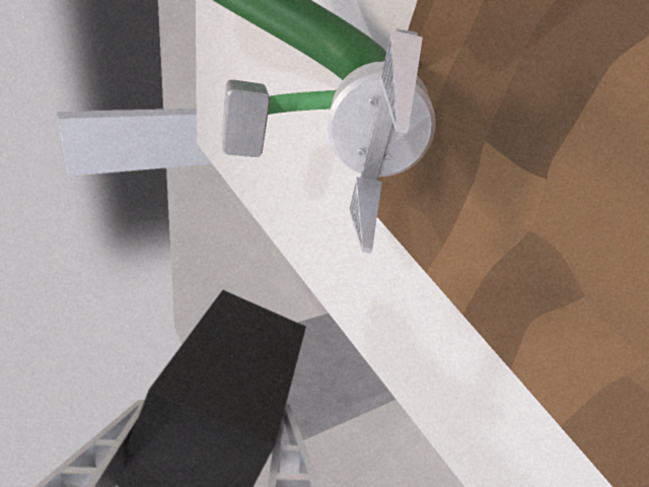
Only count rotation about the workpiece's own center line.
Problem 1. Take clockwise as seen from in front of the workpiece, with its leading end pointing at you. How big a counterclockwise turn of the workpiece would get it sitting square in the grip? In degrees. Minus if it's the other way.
-21
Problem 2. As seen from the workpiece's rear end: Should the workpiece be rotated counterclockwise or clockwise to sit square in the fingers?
counterclockwise
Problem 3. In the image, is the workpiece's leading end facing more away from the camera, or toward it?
away
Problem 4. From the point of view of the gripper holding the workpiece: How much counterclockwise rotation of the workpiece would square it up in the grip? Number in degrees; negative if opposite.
21
